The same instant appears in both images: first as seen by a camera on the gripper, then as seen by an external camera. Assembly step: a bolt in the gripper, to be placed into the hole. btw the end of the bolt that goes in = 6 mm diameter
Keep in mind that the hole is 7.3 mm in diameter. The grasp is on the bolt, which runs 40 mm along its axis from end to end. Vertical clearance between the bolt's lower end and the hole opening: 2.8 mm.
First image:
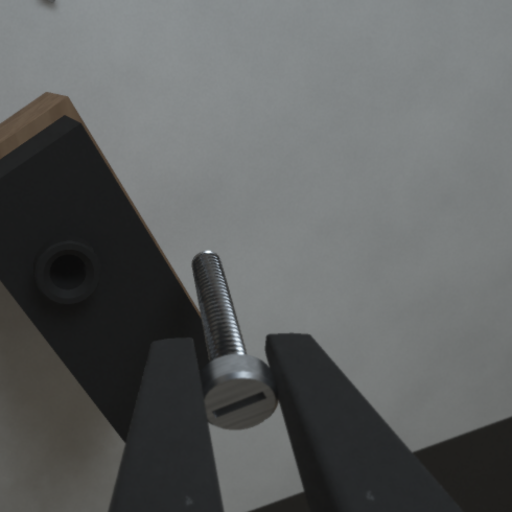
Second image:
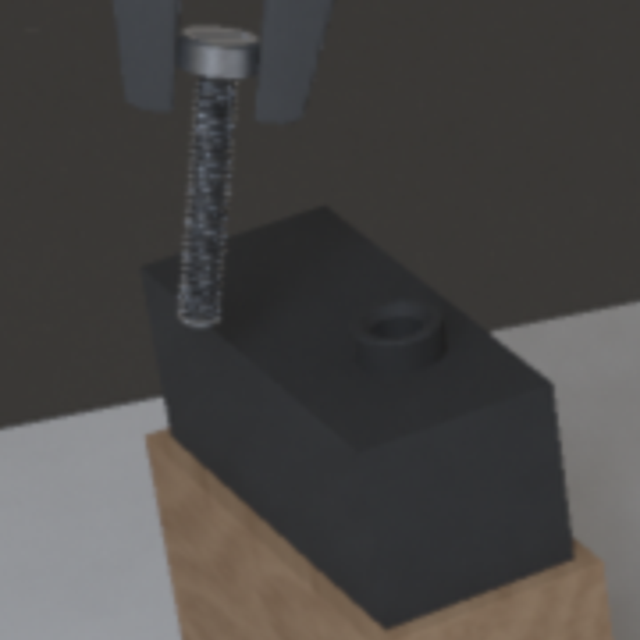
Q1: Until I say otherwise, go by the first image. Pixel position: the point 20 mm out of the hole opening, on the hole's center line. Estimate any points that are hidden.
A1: (82, 311)

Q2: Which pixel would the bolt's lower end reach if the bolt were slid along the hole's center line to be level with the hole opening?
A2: (201, 259)

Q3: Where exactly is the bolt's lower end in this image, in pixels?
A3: (206, 263)

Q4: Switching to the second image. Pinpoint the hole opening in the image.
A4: (395, 320)

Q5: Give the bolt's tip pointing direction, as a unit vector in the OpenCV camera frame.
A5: [-0.12, 0.92, 0.37]

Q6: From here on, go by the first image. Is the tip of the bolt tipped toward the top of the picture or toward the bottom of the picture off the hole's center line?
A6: up

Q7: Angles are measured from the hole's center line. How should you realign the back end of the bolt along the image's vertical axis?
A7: Tilt it up

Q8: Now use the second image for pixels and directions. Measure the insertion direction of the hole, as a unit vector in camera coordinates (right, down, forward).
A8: [0.07, 0.81, 0.58]

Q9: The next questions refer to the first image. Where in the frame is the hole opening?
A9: (68, 274)

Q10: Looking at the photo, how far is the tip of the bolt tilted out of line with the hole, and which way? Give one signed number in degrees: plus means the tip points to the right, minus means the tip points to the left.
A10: 11°

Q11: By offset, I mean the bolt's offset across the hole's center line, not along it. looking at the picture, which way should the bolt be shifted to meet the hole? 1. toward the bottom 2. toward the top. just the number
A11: 1

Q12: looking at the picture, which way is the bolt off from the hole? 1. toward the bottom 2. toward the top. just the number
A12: 2

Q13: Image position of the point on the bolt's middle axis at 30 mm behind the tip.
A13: (228, 360)

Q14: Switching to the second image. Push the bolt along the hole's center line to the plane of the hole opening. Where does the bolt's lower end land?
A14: (202, 338)

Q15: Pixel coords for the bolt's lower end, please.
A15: (199, 320)

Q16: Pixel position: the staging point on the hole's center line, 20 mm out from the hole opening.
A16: (377, 190)

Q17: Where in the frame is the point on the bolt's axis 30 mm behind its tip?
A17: (214, 107)

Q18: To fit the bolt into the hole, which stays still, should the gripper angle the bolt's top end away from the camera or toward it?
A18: Angle the top end 12 degrees toward the camera.

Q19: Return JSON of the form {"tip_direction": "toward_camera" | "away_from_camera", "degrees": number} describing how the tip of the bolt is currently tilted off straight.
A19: {"tip_direction": "toward_camera", "degrees": 12}
